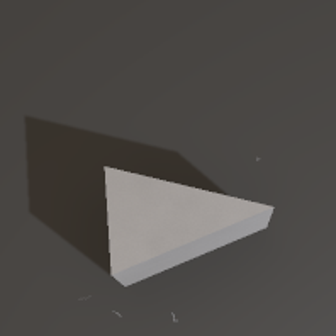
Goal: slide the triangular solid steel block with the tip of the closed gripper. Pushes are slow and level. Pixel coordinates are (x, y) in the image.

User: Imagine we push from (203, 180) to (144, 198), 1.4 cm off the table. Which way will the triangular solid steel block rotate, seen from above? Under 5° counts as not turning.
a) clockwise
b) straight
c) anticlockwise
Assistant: c

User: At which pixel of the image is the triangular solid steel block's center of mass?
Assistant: (167, 226)

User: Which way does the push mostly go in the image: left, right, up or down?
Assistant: left
